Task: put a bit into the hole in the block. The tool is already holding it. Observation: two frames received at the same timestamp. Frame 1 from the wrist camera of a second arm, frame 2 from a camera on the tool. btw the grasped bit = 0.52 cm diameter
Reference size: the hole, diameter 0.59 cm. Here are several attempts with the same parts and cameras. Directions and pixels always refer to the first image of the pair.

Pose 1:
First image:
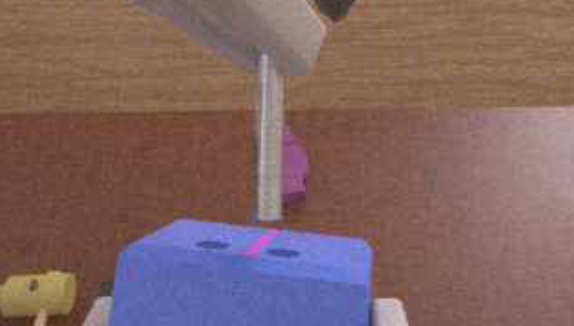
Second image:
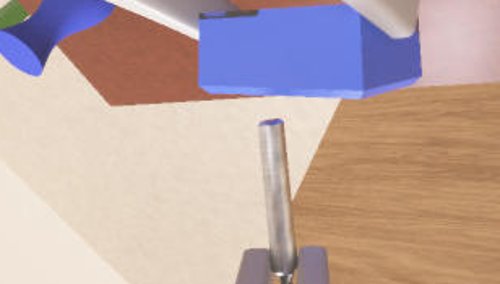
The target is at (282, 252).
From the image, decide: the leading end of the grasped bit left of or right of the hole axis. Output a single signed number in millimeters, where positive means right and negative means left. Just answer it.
-3.0
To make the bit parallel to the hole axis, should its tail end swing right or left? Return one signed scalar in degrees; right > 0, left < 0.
4
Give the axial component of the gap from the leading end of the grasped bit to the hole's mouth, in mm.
5.1

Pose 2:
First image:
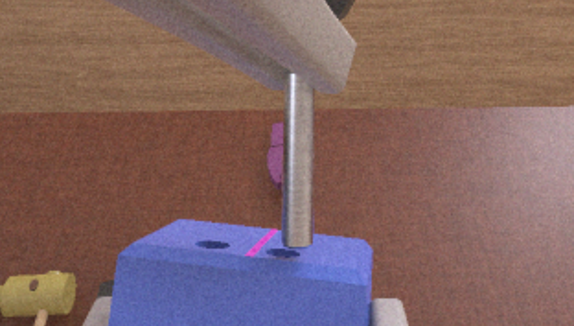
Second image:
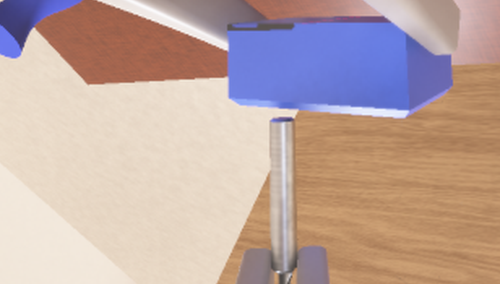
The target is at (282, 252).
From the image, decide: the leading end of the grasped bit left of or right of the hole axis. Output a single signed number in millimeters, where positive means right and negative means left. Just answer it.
2.2
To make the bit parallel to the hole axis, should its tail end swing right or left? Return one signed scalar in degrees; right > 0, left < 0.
4
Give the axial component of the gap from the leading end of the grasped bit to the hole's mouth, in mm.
2.1

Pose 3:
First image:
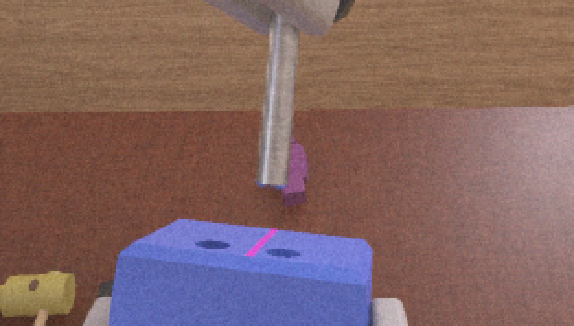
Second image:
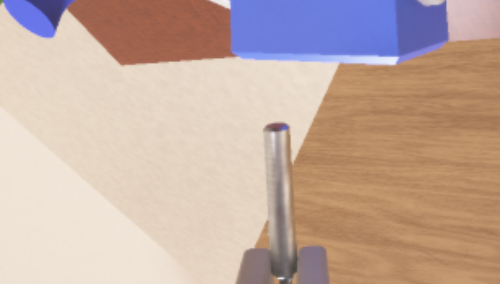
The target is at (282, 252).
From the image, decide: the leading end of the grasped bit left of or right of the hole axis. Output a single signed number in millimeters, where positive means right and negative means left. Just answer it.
-2.7
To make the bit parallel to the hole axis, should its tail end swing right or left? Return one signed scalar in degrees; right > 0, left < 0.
0
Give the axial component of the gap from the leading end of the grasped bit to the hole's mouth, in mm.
11.4
